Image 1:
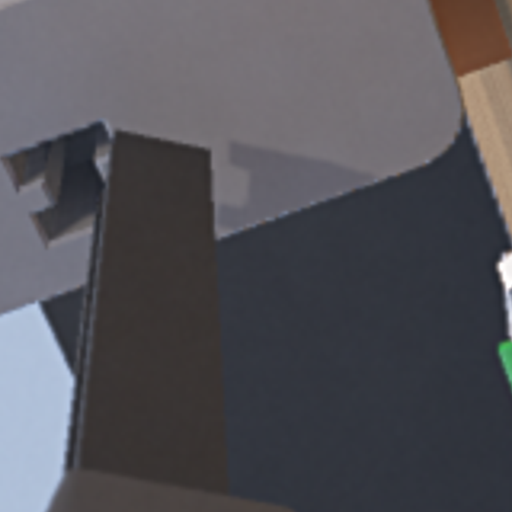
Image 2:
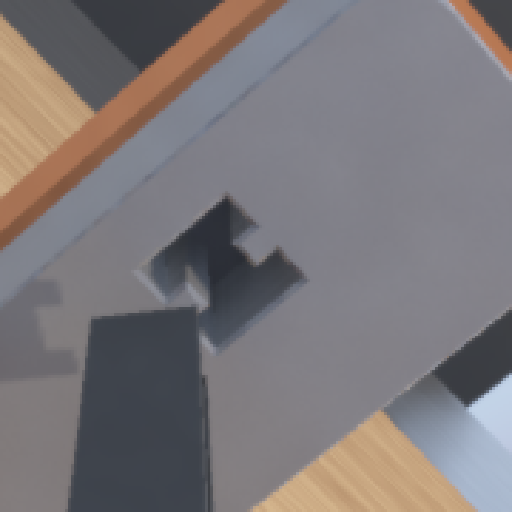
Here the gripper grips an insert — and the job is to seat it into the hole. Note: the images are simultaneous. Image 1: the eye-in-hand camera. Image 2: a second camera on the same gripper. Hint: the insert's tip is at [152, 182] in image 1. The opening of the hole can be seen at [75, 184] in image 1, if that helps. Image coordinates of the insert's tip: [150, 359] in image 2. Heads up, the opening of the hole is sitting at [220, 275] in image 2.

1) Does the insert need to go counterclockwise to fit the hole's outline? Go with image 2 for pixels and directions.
Yes
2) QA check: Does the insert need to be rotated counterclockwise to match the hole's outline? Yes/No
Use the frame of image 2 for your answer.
Yes
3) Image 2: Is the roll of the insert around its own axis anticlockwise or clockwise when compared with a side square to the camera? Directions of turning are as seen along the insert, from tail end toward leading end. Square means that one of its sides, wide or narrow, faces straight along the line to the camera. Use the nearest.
Anticlockwise
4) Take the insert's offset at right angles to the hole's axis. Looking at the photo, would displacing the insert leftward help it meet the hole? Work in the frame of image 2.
No
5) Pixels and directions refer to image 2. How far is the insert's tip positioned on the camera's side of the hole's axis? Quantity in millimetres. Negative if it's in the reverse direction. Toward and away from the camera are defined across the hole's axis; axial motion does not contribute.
-8
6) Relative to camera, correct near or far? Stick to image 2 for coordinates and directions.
Near
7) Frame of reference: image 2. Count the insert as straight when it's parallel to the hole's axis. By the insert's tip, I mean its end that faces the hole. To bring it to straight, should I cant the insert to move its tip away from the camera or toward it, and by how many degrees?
Tip away from the camera, 2°
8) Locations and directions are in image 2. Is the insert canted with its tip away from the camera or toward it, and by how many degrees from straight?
Tip toward the camera, 2°
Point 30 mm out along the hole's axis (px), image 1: [57, 306]
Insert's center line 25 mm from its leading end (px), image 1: [148, 279]
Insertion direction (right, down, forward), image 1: [-0.01, -0.38, 0.93]
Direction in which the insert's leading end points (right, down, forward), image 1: [-0.01, -0.34, 0.94]
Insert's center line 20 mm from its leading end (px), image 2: [148, 441]
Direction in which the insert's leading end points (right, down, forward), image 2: [-0.01, -0.34, 0.94]
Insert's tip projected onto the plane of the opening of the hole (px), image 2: [152, 333]
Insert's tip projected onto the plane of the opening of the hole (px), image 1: [153, 155]
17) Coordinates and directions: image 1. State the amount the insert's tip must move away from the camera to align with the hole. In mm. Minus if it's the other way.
6
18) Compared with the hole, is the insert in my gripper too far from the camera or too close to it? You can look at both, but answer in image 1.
It's too close to the camera.
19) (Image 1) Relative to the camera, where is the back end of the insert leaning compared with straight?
Toward the camera
